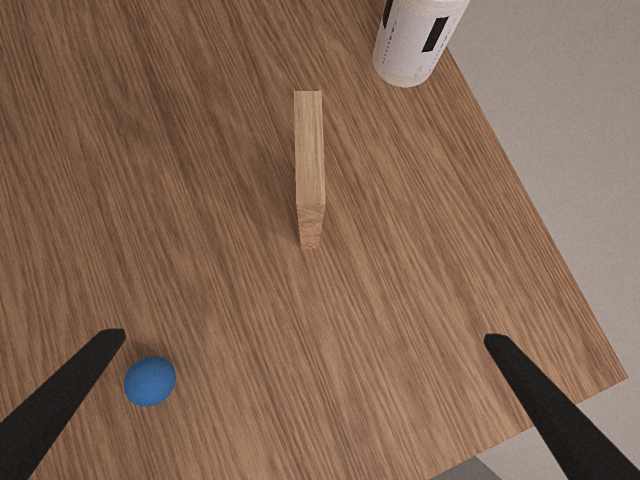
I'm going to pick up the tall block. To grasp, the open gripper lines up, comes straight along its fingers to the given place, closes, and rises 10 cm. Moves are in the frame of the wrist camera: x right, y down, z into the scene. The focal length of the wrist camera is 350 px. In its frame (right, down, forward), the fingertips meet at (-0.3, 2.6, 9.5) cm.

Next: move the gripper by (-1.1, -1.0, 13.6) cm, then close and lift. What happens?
The fingers miss it, and close on air.

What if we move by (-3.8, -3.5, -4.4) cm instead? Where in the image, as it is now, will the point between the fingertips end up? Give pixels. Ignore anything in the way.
(30, 178)
